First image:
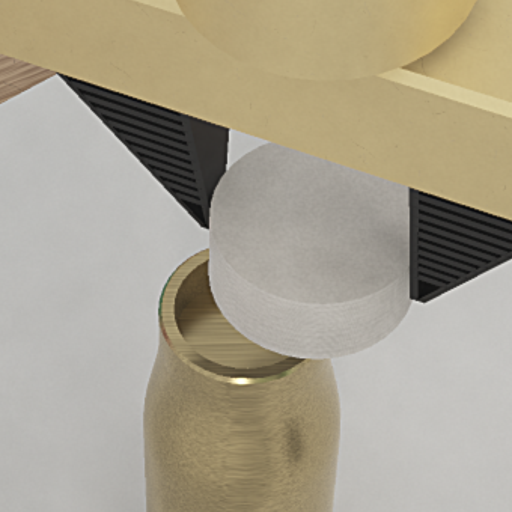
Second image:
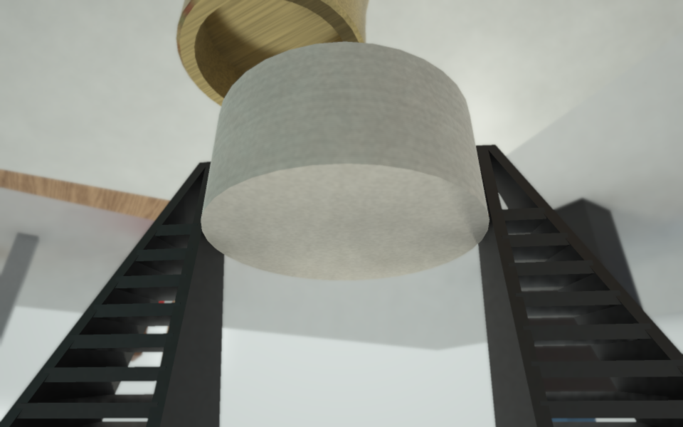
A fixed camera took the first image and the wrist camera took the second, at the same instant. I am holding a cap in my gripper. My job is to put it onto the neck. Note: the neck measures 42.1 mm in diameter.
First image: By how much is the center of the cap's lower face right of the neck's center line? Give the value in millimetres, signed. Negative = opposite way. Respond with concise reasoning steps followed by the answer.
Leading end at (312, 273), neck at (245, 308)
Gap along the axis ≈ 21.9 mm
Pushed straight on, it lands at (308, 328)
Its miss has a component of 63.9 px right
Scale that way ≈ 4.17 px/mm
Offset = 63.9 / 4.17 = 15.3 mm
So: 15.3

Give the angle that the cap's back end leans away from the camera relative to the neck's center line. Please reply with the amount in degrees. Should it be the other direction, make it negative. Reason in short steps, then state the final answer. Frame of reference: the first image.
If it were straight, the cap would be seen about 37° from end-on
It's seen about 37° from end-on
Its back end leans 37 - 37 = 0°
So: 0

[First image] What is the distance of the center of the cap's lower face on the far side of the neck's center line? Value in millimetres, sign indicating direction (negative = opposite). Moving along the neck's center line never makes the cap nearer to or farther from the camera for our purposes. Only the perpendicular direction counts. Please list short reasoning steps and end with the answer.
The first image: leading end at (312, 273), neck at (245, 308)
The second image: leading end at (344, 141), neck at (274, 67)
Let g be the gap along the axis, d the offset away from the first image's camera, and s the offset to the right in the first image
s ≈ 15.3 mm
In the first image it looks 8.6 mm out along the axis: 0.59 g + 0.81 d - 0.02 s = 8.6
In the second image it looks 11.2 mm out along the axis: 0.7 g - 0.56 d - 0.44 s = 11.2
Solving: g = 21.7 mm, d = -4.8 mm
So: -4.8
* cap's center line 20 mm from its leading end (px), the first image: (316, 219)
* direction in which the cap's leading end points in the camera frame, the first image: [0.00, 0.68, 0.74]
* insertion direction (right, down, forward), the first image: [0.01, 0.68, 0.74]
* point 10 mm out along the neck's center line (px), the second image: (270, 101)
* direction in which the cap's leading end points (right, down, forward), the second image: [0.00, -0.90, 0.45]
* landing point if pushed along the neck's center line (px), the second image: (344, 60)

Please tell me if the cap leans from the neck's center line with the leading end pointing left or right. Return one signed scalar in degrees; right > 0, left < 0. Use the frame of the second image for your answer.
0

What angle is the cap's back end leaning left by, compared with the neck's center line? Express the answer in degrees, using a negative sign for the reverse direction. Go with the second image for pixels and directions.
0

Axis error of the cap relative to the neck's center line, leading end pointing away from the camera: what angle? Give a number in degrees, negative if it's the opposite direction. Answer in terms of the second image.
0
